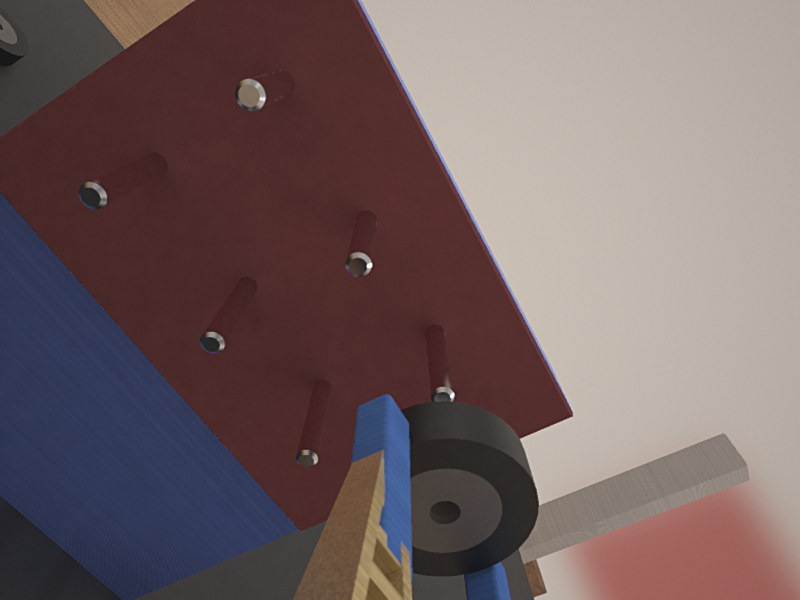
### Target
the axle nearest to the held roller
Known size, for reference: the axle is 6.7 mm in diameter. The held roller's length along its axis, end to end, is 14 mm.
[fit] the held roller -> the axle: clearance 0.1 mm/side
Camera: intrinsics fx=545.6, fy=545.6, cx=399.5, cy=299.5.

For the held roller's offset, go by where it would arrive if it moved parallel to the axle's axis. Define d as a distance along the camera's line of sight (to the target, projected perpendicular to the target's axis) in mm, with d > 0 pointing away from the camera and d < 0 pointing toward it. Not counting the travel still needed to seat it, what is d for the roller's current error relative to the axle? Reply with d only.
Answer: 1.2
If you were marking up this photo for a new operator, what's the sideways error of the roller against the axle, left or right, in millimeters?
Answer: Left, 2.5 mm
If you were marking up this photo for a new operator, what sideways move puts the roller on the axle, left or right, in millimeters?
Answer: Right, 2.5 mm
